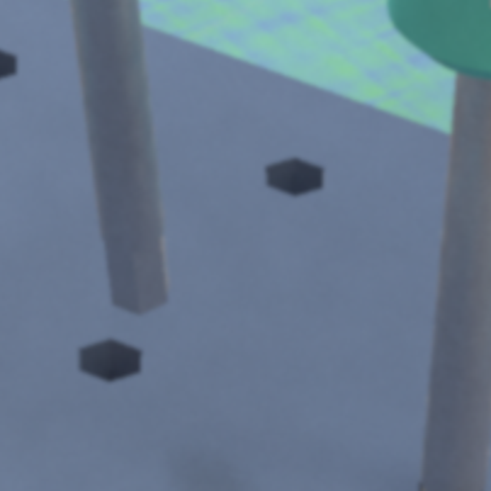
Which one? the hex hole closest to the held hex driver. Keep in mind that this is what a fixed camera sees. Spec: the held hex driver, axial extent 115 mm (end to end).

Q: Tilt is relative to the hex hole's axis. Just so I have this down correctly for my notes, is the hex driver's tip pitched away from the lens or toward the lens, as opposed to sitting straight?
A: Away

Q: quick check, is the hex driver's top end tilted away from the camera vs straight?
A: no

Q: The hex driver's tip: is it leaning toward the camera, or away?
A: away

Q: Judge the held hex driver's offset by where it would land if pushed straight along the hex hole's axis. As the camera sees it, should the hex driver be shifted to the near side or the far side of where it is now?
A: the near side

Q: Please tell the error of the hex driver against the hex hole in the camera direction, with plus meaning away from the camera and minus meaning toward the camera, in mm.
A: +0.7 mm

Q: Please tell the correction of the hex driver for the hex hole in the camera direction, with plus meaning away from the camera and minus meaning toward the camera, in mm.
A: -0.7 mm

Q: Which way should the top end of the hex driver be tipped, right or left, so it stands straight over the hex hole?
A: It should be tipped right.

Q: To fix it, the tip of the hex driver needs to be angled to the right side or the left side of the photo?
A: It needs to be angled to the left side.

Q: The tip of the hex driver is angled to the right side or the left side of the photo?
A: It is angled to the right side.

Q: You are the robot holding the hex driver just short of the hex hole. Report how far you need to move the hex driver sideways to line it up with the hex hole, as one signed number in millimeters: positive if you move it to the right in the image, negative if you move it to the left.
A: -2.9 mm

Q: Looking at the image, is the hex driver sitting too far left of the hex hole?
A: No

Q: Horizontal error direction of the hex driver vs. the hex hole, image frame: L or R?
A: R
